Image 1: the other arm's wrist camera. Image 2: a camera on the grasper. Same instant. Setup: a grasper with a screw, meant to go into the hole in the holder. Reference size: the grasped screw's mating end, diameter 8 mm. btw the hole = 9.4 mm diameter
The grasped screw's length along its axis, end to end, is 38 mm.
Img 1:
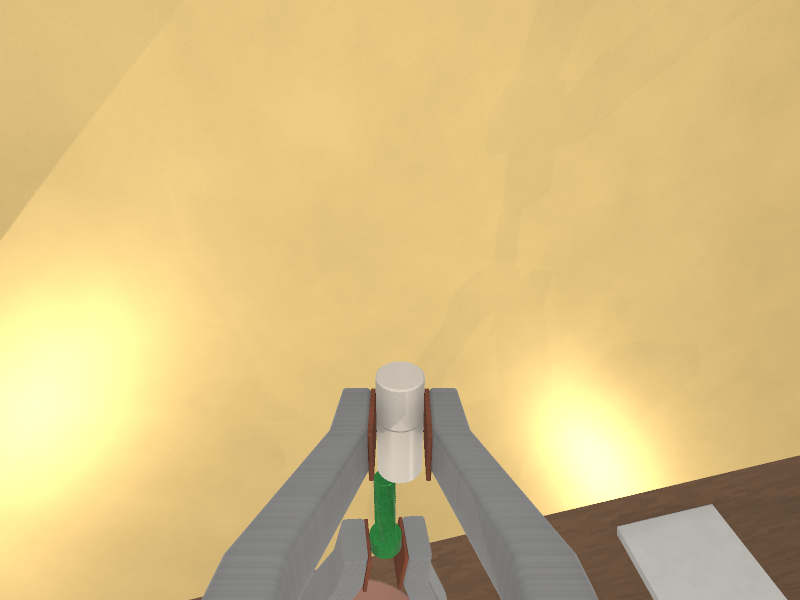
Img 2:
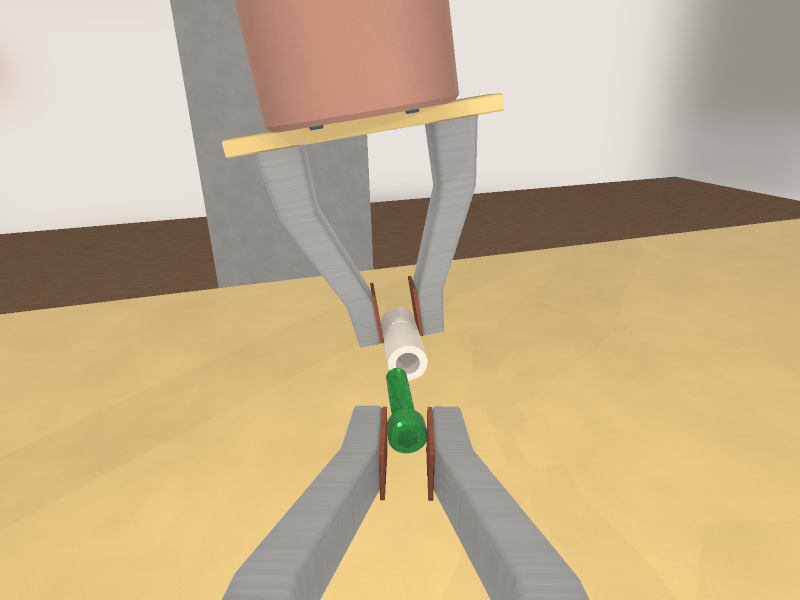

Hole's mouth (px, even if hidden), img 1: (399, 465)
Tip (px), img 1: (384, 477)
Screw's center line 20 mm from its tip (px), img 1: (385, 514)
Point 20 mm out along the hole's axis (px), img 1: (399, 504)
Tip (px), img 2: (396, 376)
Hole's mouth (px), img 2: (407, 363)
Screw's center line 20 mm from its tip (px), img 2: (402, 406)
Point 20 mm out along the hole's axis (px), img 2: (414, 391)
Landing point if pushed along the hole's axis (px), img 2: (394, 367)
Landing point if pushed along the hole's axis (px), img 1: (384, 463)
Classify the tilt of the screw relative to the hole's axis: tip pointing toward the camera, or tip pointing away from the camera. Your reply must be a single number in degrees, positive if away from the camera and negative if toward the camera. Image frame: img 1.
0.0
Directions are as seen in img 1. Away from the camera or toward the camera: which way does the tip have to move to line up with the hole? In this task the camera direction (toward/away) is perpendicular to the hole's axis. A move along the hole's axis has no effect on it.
Toward
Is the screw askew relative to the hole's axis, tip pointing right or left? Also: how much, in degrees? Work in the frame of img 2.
0.0°
